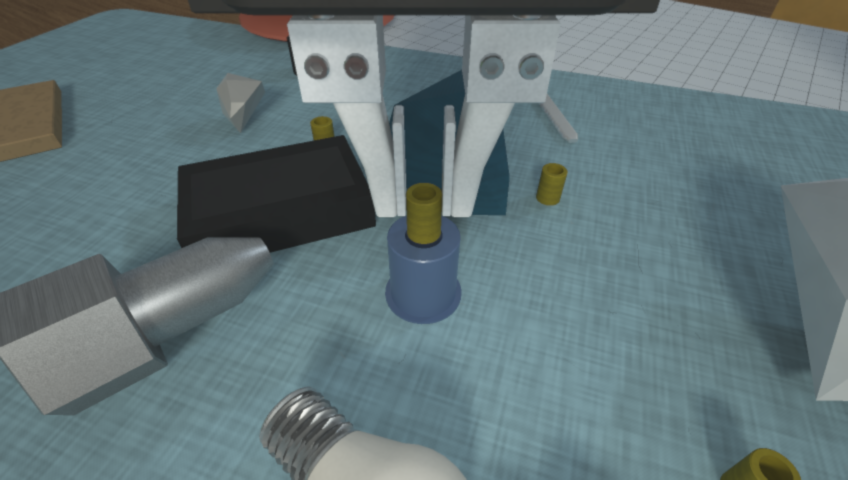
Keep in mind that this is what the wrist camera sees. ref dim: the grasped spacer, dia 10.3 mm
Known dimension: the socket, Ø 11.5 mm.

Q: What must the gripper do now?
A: It's lined up and straight, so push it straight in.
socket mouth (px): (423, 235)
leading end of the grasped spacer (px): (423, 232)
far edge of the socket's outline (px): (423, 222)
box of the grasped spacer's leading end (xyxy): [407, 220, 440, 243]
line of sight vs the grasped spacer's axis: 47°
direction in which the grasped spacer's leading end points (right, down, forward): [0.00, 0.72, 0.69]
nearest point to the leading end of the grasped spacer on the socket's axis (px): (423, 232)
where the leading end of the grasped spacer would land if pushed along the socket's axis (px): (423, 234)
